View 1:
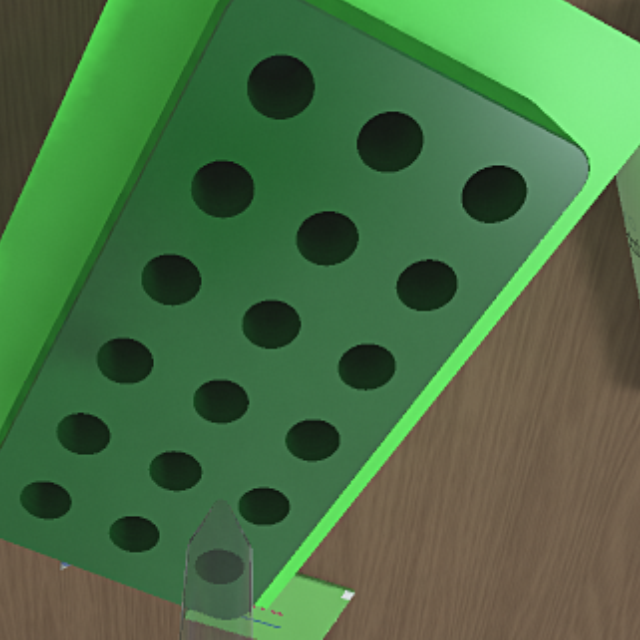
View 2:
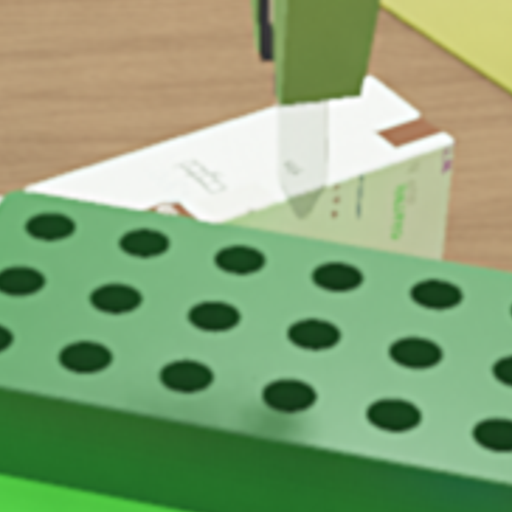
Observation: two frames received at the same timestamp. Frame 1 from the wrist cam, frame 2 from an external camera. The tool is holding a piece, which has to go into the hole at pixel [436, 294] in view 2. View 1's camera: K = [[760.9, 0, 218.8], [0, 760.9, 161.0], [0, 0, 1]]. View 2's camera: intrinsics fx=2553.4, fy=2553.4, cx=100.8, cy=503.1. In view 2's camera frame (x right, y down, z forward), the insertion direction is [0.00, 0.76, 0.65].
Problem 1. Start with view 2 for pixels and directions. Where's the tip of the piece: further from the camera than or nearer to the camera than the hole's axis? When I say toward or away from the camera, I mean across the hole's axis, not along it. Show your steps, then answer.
View 2: tip at (302, 215), hole at (436, 294)
View 1: tip at (221, 505), hole at (263, 506)
Let g be the gap along the axis, d the offset away from view 2's camera, and s the offset to the right in view 2
s ≈ -30.1 mm
In view 2 it looks 13.7 mm out along the axis: 0.82 g + 0.58 d + 0.02 s = 13.7
In view 1 it looks -7.4 mm across the axis (right is positive): 0.94 d - 0.34 s = -7.4
Solving: g = 30.7 mm, d = -18.8 mm
=> nearer
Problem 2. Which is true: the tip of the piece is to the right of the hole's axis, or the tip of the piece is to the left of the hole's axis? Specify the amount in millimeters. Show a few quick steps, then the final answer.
Tip at (302, 215), hole at (436, 294)
Gap along the axis ≈ 30.7 mm
Pushed straight in, it lands at (294, 333)
Its miss has a component of 137.9 px to the left
Scale that way ≈ 4.58 px/mm
Offset = 137.9 / 4.58 = 30.1 mm
=> left, 30.1 mm
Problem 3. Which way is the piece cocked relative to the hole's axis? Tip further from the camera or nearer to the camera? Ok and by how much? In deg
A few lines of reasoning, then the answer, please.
If it were straight, the piece would be seen about 56° from end-on
It's seen about 55° from end-on
Its back end leans 56 - 55 = 1° nearer to the camera, so its tip points further from the camera
=> further, 1 degree
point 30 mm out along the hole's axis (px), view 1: (267, 634)
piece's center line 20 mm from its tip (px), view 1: (216, 609)
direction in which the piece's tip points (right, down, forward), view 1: [0.04, -0.36, 0.93]
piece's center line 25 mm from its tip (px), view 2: (303, 113)
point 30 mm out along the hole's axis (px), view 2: (448, 180)
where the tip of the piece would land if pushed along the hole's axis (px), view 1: (225, 386)
